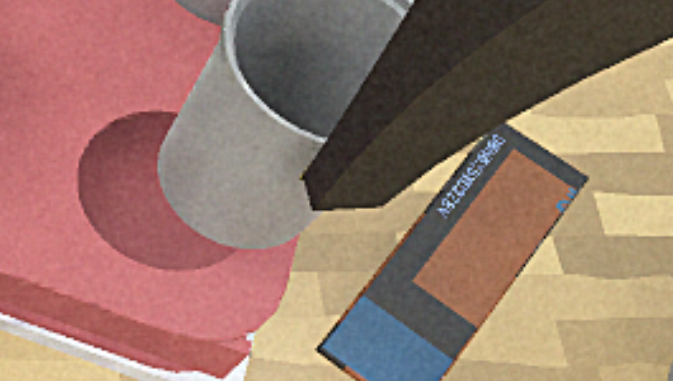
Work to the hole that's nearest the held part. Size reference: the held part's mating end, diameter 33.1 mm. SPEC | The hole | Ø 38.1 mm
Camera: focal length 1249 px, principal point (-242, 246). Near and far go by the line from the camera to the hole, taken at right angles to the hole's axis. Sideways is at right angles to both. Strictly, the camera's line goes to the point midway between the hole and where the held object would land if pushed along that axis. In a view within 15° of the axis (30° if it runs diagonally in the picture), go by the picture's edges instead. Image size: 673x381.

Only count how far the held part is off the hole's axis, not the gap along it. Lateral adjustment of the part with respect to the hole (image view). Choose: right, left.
Left
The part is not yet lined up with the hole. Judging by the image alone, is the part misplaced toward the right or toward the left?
Toward the right
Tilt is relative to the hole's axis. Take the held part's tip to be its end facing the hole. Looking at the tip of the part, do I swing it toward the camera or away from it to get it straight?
Away
